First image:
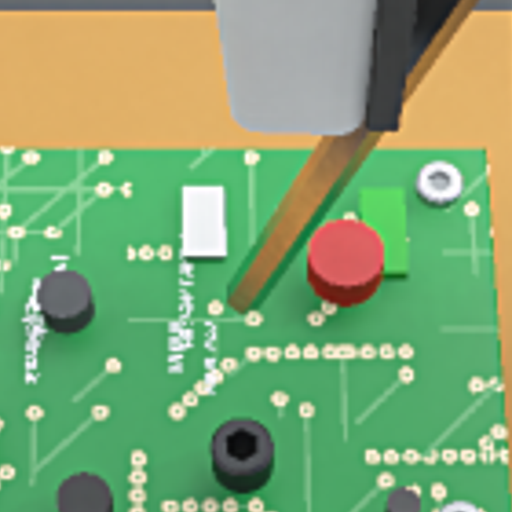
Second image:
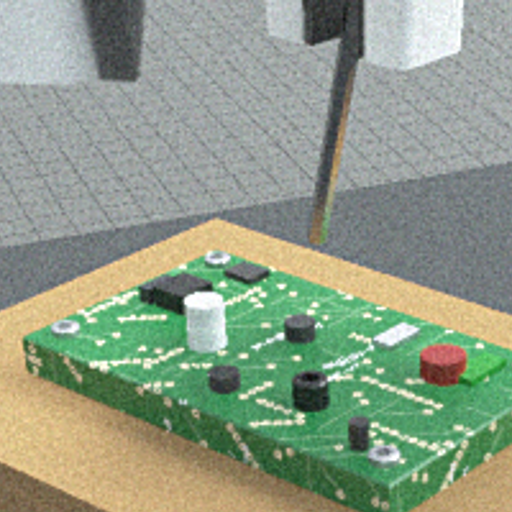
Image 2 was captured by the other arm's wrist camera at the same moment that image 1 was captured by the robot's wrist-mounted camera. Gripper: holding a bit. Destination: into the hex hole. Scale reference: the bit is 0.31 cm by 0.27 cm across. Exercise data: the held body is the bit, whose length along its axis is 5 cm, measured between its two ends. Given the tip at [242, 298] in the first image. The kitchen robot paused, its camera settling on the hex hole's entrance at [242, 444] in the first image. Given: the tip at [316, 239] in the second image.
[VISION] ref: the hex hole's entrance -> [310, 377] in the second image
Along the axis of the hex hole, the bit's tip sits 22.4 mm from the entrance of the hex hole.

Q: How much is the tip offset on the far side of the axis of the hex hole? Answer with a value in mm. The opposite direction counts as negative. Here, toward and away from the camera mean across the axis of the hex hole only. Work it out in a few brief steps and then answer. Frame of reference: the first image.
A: The first image: tip at [242, 298], hex hole at [242, 444]
The second image: tip at [316, 239], hex hole at [310, 377]
Let g be the gap along the axis, d the offset away from the first image's camera, and s the offset to the right in the first image
s ≈ 0.5 mm
In the first image it looks 11.5 mm out along the axis: 0.43 g + 0.9 d = 11.5
In the second image it looks 20.6 mm out along the axis: 0.89 g + 0.34 d - 0.29 s = 20.6
Solving: g = 22.5 mm, d = 2.0 mm
Answer: 2.0
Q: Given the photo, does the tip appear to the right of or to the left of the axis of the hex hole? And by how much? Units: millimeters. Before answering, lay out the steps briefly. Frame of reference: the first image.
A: Tip at [242, 298], hex hole at [242, 444]
Gap along the axis ≈ 22.4 mm
Pushed straight in, it lands at [246, 424]
Its miss has a component of 5.7 px right
Scale that way ≈ 10.49 px/mm
Offset = 5.7 / 10.49 = 0.5 mm
Answer: Right, 0.5 mm
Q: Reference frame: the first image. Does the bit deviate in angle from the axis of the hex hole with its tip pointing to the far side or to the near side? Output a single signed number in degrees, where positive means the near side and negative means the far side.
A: -6
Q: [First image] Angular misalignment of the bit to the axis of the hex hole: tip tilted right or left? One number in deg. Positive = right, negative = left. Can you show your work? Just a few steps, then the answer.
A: Tip at [242, 298]
30 mm back along its center line: [389, 80]
If it were straight, that would be at [231, 22]
The difference has a component of 156.0 px right
At about 16.99 px/mm, that's 156.0 / 16.99 = 9.2 mm
Its rear end leans asin(9.2 / 30) = 18° that way, so its tip points left
Answer: -18
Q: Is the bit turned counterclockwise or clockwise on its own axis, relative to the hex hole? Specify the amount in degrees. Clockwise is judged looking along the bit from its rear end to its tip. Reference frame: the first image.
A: Unclear from this view: probably between 20° clockwise and 9° counterclockwise. A closer look or another angle would help.
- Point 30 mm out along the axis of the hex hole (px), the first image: [233, 268]
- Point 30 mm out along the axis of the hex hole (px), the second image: [302, 194]
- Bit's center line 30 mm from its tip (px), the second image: [346, 63]
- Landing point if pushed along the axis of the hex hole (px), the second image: [321, 373]
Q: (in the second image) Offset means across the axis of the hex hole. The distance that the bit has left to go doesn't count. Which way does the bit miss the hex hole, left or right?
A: right
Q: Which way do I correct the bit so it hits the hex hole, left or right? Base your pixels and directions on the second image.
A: left
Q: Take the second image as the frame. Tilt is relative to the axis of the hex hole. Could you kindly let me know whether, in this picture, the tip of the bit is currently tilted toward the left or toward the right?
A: The tip is tilted toward the left.
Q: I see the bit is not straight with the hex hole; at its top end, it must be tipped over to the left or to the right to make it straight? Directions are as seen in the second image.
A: It must be tipped to the left.
